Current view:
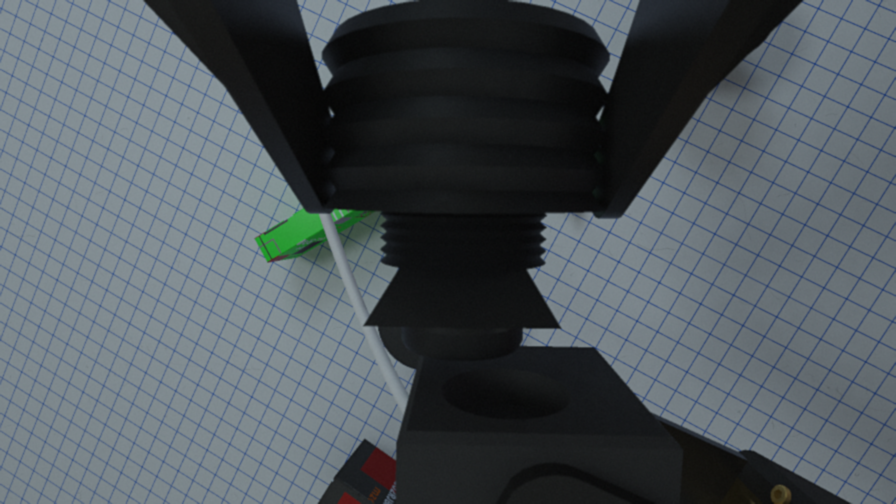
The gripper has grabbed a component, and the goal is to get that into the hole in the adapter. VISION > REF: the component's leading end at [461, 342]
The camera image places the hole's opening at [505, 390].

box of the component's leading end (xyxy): [404, 327, 519, 361]
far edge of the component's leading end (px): [464, 327]
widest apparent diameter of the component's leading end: 115 px
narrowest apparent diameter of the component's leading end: 34 px
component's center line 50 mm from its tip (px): [464, 96]
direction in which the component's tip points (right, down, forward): [-0.01, 0.99, 0.11]

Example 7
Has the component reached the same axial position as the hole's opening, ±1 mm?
no
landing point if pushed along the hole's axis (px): [461, 379]

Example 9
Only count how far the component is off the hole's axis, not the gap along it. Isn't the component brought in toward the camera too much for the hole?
No

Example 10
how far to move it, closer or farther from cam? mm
closer, 5.4 mm
